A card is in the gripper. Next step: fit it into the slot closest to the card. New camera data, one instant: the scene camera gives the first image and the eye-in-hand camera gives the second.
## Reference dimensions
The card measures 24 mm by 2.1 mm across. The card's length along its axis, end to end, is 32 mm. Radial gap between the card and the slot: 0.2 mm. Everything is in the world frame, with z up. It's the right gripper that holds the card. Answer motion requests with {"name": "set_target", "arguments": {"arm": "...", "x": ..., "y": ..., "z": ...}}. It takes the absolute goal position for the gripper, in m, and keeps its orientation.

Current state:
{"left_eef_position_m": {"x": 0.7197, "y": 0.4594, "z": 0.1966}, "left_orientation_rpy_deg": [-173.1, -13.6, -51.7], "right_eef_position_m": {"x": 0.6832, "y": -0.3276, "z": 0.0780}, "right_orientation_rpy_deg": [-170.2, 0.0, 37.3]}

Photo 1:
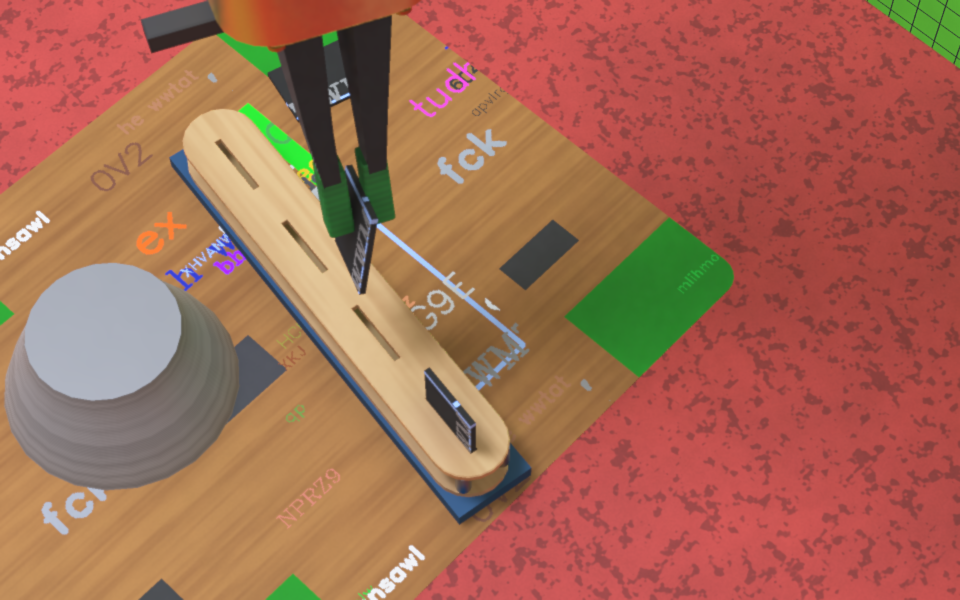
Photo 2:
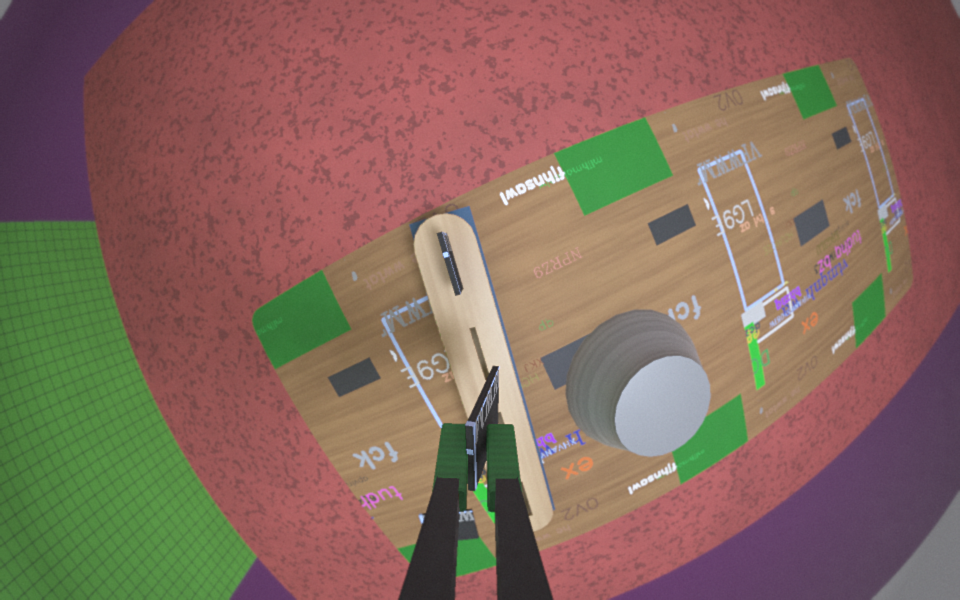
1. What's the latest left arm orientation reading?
[-173.1, -13.6, -51.7]
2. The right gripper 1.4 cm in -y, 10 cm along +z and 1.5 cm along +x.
{"name": "set_target", "arguments": {"arm": "right", "x": 0.6982, "y": -0.3416, "z": 0.1780}}
